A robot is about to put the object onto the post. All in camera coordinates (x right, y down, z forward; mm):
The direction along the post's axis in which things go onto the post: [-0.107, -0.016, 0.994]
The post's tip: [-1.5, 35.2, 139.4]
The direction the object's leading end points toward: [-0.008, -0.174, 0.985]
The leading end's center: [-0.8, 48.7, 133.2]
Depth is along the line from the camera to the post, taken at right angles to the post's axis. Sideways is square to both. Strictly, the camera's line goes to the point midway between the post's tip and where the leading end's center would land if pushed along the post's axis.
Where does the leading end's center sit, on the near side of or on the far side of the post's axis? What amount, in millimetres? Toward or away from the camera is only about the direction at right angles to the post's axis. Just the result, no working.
12.8 mm to the far side

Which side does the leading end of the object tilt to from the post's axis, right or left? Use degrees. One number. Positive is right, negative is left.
+8

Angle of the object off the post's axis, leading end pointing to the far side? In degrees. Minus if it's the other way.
-7

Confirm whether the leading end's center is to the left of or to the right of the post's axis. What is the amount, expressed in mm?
3.9 mm left
